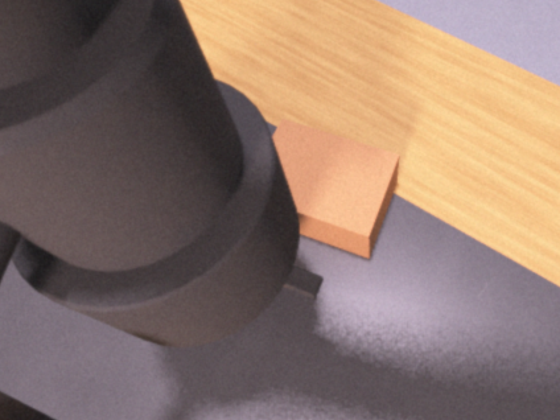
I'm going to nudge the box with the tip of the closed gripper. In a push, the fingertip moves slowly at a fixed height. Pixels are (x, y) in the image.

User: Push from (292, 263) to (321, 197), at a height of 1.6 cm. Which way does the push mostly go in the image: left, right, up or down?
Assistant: up

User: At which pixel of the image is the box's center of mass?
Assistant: (325, 187)

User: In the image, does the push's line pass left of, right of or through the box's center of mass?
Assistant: Through it

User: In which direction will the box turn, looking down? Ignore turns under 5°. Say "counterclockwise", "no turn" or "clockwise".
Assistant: no turn
